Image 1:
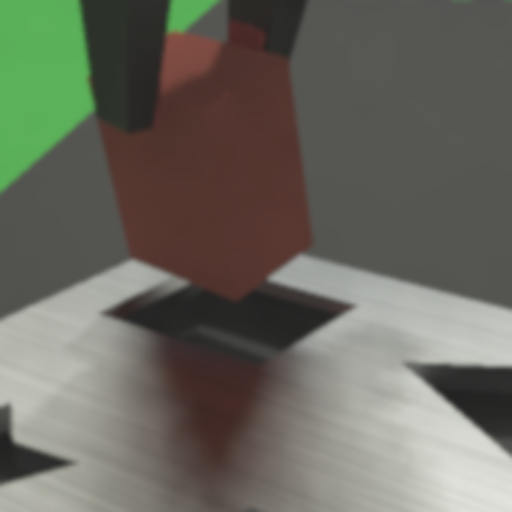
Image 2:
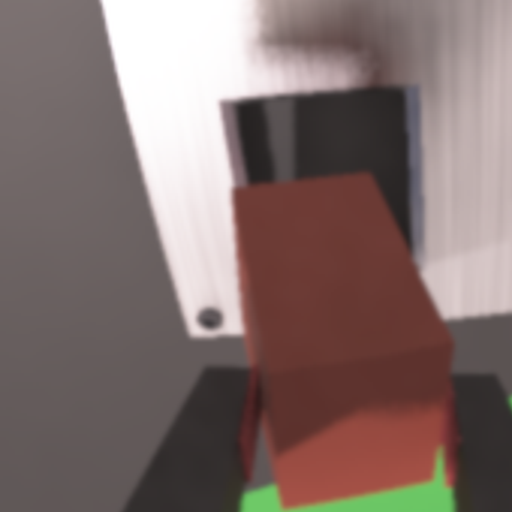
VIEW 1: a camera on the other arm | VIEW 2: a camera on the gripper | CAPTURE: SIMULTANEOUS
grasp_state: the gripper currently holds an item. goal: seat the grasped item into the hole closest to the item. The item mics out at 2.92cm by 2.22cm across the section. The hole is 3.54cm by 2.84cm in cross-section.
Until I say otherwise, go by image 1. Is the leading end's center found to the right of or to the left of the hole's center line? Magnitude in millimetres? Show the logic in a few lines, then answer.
Leading end at (220, 252), hole at (228, 309)
Gap along the axis ≈ 9.0 mm
Pushed straight in, it lands at (222, 294)
Its miss has a component of 5.8 px to the left
Scale that way ≈ 5.07 px/mm
Offset = 5.8 / 5.07 = 1.1 mm
Answer: Left, 1.1 mm
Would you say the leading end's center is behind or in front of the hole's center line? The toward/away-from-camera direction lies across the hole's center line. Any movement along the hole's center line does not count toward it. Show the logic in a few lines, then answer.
Image 1: leading end at (220, 252), hole at (228, 309)
Image 2: leading end at (302, 254), hole at (329, 192)
Let g be the gap along the axis, d the offset away from image 1's camera, and s the offset to the right in image 1
s ≈ -1.1 mm
In image 1 it looks 11.3 mm out along the axis: 0.91 g + 0.41 d = 11.3
In image 2 it looks -4.5 mm across the axis (right is positive): -0.72 d - 0.7 s = -4.5
Solving: g = 9.1 mm, d = 7.3 mm
Answer: Behind
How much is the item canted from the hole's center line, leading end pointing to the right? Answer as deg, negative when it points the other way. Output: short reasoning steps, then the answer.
Leading end at (220, 252)
30 mm back along its center line: (194, 112)
If it were straight, that would be at (215, 101)
The difference has a component of 21.1 px to the left
At about 5.44 px/mm, that's 21.1 / 5.44 = 3.9 mm
Its back end leans asin(3.9 / 30) = 7° that way, so its leading end points to the right
Answer: 7
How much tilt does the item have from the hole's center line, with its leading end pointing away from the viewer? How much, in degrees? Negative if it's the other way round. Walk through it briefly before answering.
If it were straight, the item would be seen about 68° from end-on
It's seen about 59° from end-on
Its back end leans 68 - 59 = 9° toward the viewer, so its leading end points away from the viewer
Answer: 9
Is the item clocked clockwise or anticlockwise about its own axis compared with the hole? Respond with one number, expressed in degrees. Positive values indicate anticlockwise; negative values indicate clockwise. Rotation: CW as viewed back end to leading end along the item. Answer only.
-6
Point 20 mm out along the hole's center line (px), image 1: (225, 212)
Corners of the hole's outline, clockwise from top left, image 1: (112, 312), (204, 266), (344, 306), (256, 359)
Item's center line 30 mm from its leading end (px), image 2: (344, 386)
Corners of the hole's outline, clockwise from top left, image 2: (230, 108), (408, 94), (415, 264), (262, 276)
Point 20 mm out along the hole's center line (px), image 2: (330, 269)
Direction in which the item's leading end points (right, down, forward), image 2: [-0.28, -0.46, 0.84]
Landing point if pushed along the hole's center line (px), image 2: (303, 221)
